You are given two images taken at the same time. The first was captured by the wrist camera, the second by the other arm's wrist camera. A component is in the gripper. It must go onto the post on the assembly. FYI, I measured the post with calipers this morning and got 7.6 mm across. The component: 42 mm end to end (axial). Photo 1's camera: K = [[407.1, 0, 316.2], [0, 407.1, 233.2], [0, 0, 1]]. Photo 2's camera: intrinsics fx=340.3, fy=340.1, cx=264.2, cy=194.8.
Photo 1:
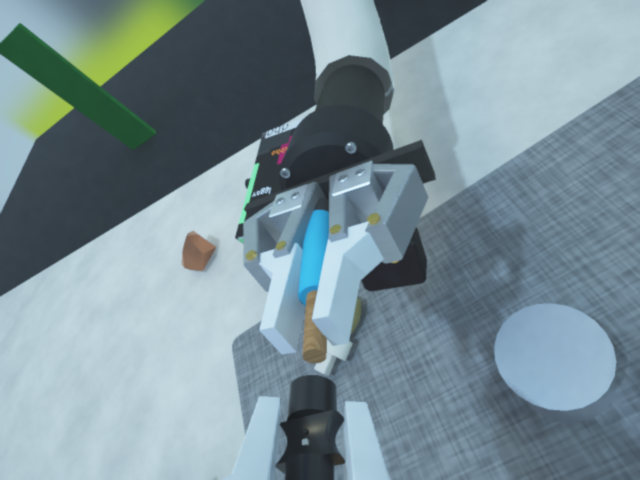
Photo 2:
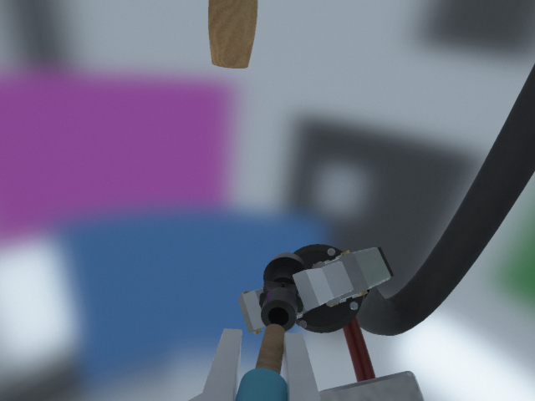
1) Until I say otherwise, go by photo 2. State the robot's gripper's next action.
It's lined up and straight, so guide it straight on.
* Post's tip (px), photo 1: x=314, y=356
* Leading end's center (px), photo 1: x=313, y=387
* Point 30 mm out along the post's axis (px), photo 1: x=310, y=457
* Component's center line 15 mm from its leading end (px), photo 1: x=311, y=439
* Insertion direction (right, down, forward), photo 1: [0.03, -0.62, 0.79]
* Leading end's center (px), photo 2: x=278, y=316
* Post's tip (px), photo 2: x=275, y=333
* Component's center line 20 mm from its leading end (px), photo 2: x=283, y=291
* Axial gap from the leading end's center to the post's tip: 10.7 mm
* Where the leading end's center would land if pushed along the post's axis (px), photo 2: x=275, y=333
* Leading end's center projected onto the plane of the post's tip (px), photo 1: x=314, y=356
